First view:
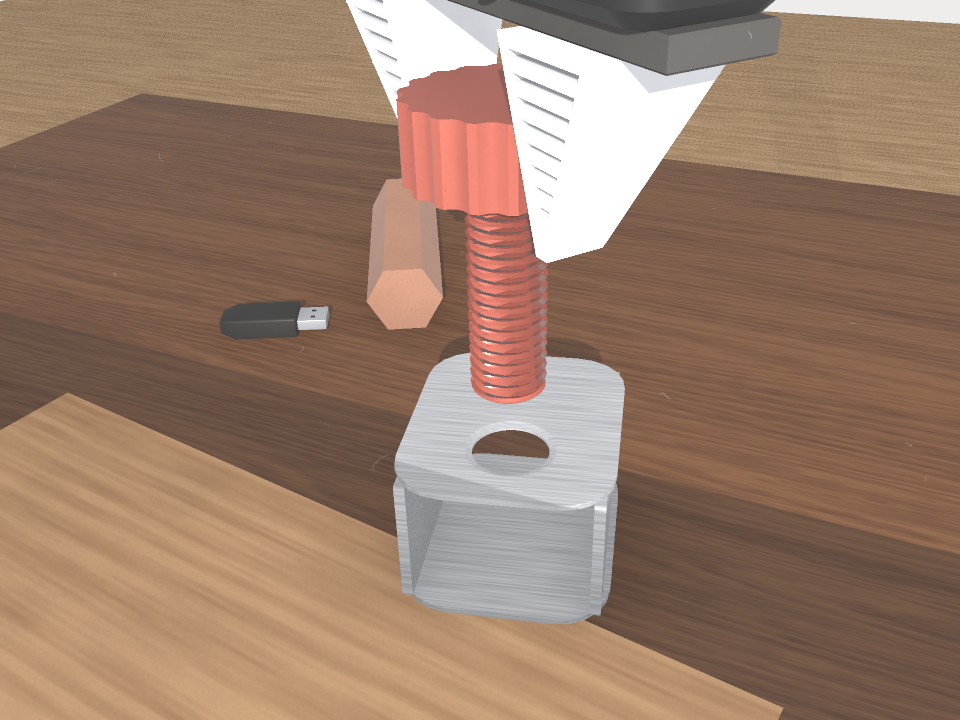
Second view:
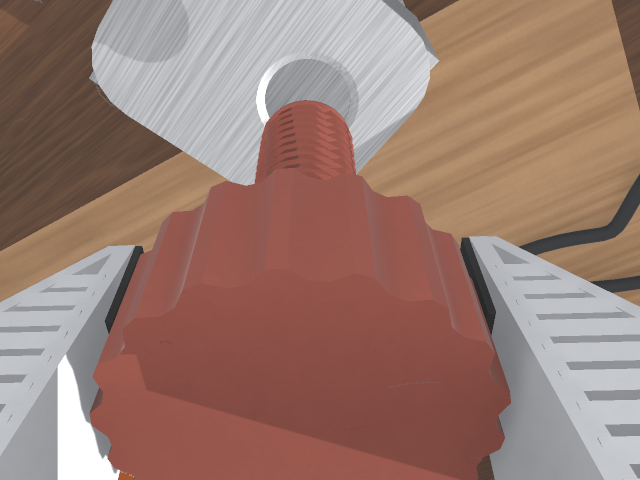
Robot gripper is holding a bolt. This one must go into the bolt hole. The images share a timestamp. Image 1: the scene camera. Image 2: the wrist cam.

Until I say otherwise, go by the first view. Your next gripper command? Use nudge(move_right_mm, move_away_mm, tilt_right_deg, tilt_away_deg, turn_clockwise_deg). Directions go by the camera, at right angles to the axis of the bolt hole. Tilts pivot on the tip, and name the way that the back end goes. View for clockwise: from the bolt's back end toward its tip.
nudge(0.4, 0.2, 0, 0, 0)
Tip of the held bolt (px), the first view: [508, 384]
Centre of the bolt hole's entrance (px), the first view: [510, 447]
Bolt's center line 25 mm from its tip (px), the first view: [507, 299]
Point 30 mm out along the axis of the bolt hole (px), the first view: [509, 353]
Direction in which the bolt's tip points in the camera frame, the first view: [0.03, 0.86, 0.52]
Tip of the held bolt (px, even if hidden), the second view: [307, 140]
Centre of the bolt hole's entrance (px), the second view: [307, 102]
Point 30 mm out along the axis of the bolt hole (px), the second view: [306, 159]
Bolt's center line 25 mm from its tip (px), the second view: [305, 200]
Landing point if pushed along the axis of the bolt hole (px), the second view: [307, 104]
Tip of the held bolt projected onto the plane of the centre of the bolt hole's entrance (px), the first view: [509, 448]
